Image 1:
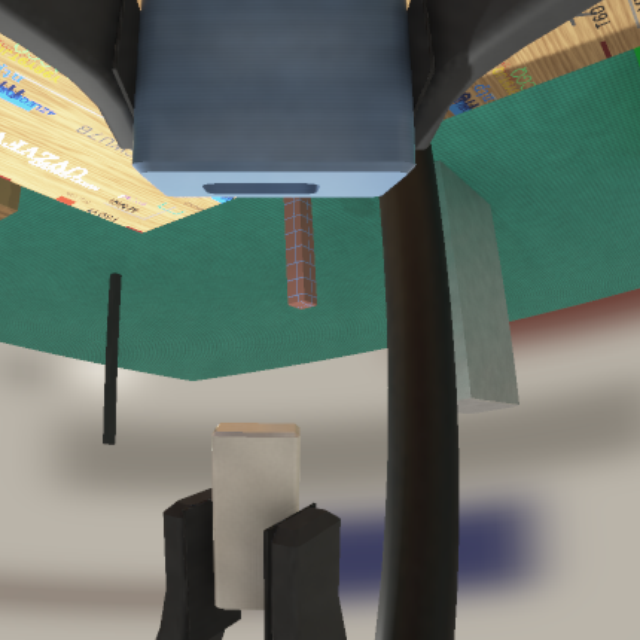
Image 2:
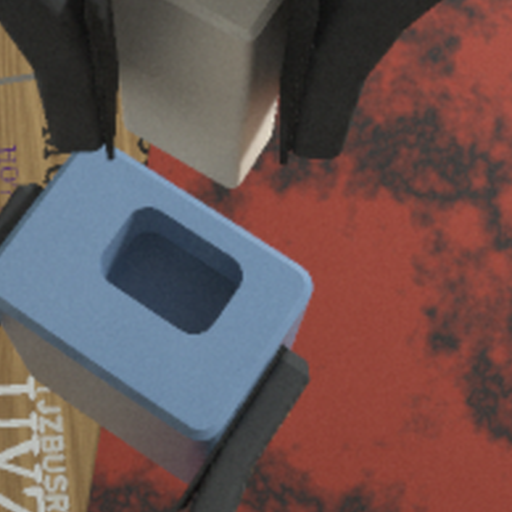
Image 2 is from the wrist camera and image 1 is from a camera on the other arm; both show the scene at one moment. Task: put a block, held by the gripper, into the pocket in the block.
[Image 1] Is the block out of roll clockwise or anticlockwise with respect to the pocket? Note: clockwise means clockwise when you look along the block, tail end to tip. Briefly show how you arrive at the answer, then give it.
Across its tip, its midline runs from [218, 426] to [295, 427]
Matched to the pocket, that would run from [217, 426] to [295, 427]
So it's rolled about 2° anticlockwise
So: anticlockwise
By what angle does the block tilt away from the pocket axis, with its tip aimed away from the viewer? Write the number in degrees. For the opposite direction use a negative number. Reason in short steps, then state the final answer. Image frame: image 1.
Tip at [256, 427]
30 mm back along its center line: [257, 577]
If it were straight, that would be at [257, 577]
The difference has a component of 0.0 px away from the viewer
At about 2.21 px/mm, that's 0.0 / 2.21 = 0.0 mm
Its tail end leans asin(0.0 / 30) = 0° that way
So: 0
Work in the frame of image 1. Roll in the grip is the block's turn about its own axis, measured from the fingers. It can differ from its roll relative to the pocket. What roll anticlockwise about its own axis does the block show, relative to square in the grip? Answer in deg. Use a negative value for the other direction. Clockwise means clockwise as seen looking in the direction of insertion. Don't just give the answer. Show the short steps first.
Across its tip, its midline runs from [218, 426] to [295, 427]
Square in the fingers, that would run from [225, 422] to [289, 432]
So it's rolled about 30° clockwise
So: -30
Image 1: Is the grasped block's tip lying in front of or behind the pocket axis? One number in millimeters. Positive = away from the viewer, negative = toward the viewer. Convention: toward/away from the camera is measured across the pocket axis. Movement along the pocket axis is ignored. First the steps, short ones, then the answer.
Image 1: tip at [256, 427], pocket at [261, 189]
Image 2: tip at [197, 129], pocket at [170, 269]
Let g be the gap along the axis, d the offset away from image 1's camera, and s the offset to the right in image 1
s ≈ -0.8 mm
In image 1 it looks 42.4 mm out along the axis: 0.99 g + 0.14 d = 42.4
In image 2 it looks 15.8 mm out along the axis: 0.3 g + 0.75 d + 0.59 s = 15.8
Solving: g = 42.1 mm, d = 4.8 mm
So: 4.8
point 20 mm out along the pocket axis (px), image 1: [261, 306]
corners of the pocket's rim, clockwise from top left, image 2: [142, 198], [251, 269], [200, 343], [89, 269]
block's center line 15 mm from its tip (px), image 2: [199, 69]
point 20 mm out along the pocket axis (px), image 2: [169, 224]
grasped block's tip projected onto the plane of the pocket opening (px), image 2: [194, 247]
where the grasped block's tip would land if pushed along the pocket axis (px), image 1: [256, 193]
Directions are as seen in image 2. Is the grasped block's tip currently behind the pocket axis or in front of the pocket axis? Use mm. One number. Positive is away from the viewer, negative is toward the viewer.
3.5
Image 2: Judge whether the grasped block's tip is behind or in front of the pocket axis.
behind
